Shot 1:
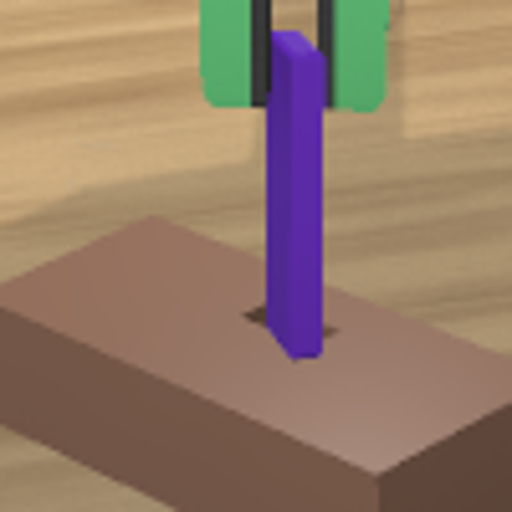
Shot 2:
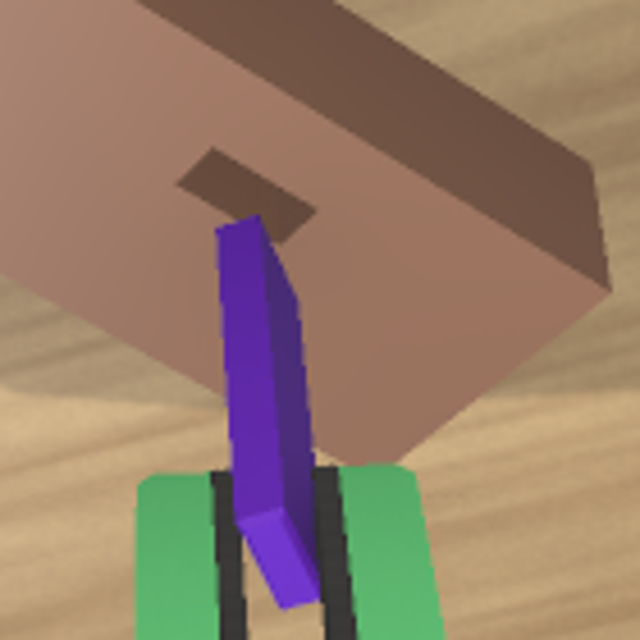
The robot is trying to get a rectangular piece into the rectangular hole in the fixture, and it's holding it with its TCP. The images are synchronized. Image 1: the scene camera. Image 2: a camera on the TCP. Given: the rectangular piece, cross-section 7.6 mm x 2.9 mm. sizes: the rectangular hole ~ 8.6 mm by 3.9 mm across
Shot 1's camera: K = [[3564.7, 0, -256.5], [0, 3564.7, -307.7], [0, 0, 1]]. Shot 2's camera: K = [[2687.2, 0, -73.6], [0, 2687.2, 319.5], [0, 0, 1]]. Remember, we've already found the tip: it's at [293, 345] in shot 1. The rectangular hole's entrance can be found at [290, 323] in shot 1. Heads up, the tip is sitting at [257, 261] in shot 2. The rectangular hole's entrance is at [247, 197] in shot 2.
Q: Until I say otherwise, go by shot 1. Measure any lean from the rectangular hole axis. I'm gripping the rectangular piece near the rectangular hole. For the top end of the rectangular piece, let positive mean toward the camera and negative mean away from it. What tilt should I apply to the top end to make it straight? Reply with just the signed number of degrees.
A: 5.6

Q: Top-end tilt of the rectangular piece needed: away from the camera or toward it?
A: The top end needs tilting 5.6° toward the camera.

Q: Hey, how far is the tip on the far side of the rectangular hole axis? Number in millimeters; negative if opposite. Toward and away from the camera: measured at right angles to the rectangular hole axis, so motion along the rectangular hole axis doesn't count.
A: -5

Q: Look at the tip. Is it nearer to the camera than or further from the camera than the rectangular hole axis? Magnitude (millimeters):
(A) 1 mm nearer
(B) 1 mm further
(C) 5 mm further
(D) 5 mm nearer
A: D

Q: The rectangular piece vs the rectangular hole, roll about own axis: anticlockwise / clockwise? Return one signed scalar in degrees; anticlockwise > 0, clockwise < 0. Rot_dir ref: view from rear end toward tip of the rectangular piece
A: -30.9

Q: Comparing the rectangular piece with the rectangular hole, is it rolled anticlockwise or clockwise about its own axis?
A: Clockwise

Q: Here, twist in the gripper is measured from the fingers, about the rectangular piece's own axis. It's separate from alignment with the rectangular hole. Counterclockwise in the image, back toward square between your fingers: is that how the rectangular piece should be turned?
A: No

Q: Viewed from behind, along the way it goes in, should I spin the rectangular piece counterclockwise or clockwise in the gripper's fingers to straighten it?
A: clockwise
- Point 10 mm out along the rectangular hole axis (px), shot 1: [286, 222]
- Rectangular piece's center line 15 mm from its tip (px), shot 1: [294, 184]
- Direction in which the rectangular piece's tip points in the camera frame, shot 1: [0.02, 0.98, 0.20]
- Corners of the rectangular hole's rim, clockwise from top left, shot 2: [174, 184], [213, 147], [319, 210], [279, 245]
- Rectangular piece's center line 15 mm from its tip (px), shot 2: [270, 412]
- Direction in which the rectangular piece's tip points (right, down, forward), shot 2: [0.04, -0.63, 0.78]
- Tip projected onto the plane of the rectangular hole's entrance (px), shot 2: [256, 255]
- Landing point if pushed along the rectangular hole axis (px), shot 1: [293, 350]
